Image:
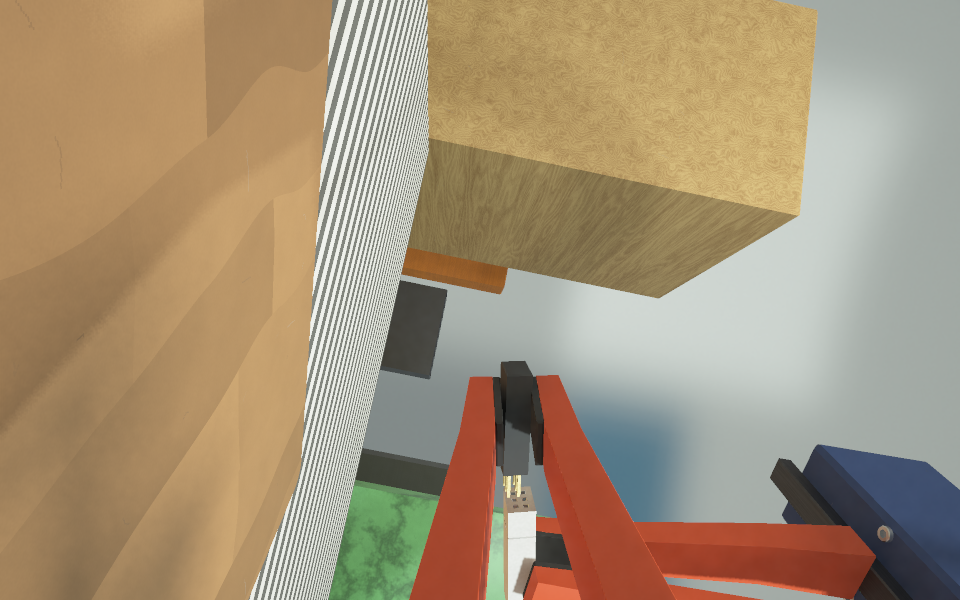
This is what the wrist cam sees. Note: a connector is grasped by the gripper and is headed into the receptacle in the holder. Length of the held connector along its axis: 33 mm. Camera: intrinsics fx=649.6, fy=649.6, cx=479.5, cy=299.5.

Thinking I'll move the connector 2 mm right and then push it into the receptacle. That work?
Not yet. Swing the connector's rear end 2 degrees left and 5 degrees towards the camera, pivoting on its tip. Twist it 3 degrees clockwise, as seen from its rear end. Then make that move, and push it straight in.
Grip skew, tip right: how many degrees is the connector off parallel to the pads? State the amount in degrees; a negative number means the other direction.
-2
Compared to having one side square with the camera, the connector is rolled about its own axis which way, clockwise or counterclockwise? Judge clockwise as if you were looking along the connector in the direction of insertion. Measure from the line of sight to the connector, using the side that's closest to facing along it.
Counterclockwise
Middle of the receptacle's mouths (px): [519, 499]
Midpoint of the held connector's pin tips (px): [511, 490]
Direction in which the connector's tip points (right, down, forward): [-0.02, 0.96, 0.29]
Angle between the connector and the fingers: 95 degrees
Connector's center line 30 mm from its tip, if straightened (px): [511, 384]
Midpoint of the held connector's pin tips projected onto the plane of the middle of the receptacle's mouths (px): [511, 499]
